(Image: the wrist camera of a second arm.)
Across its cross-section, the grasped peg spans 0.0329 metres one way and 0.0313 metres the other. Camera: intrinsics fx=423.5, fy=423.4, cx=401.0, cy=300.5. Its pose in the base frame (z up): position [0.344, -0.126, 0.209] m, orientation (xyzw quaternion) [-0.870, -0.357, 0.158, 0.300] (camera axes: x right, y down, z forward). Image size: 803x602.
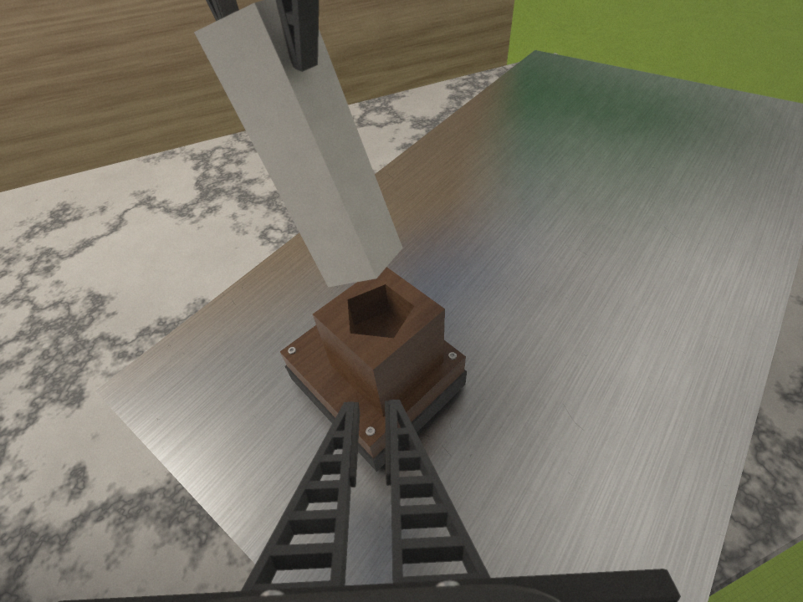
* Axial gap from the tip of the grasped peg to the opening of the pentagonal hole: 40.1 mm
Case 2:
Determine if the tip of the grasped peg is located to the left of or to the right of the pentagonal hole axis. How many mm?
Left, 3.3 mm
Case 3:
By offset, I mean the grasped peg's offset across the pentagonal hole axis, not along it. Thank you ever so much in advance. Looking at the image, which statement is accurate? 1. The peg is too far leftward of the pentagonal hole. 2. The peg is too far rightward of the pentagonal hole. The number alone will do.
1
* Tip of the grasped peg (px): [361, 262]
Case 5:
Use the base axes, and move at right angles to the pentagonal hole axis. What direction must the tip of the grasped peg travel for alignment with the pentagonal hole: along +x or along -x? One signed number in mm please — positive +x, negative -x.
-3.2
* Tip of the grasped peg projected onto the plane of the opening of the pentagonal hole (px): [373, 322]
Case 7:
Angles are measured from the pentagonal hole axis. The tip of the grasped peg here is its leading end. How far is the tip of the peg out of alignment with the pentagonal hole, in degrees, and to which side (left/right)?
13 degrees, right
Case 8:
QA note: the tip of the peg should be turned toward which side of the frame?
Left
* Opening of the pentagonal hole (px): [378, 311]
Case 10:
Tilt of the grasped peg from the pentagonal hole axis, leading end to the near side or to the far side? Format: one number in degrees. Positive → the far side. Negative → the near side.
-18
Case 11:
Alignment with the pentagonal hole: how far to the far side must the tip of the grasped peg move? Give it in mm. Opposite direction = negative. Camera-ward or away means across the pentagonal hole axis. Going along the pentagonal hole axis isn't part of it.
6.1
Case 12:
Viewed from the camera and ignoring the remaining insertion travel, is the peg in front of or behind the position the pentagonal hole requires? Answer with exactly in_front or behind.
in_front
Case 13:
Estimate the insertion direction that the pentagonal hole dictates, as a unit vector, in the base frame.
[0.00, 0.00, -1.00]
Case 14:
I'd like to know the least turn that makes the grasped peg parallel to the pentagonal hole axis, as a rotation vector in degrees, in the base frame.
[-1, 22, 0]
